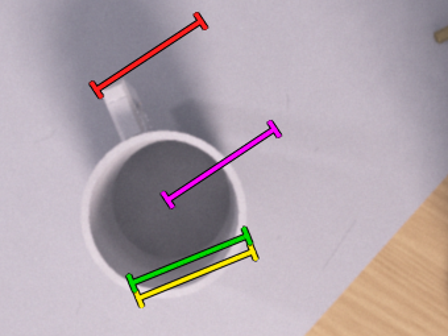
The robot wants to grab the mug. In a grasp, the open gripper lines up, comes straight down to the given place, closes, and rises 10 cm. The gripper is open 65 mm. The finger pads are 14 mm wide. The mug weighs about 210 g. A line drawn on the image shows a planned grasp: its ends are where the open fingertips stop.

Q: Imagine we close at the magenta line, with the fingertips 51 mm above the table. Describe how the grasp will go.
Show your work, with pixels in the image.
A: Open fingertips: (167, 199) and (274, 129)
Way in: clear.
The fingers overlap it by 43 mm from their tips.
Width at the pads: 4 mm
Once gripped, the pads press on it head-on.
Weight: about 210 g
Center of mass: (163, 192), 34 mm horizontally from the middle of where it's gripped
The pads can hold that.
Answer: It's held firmly, and lifts cleanly.
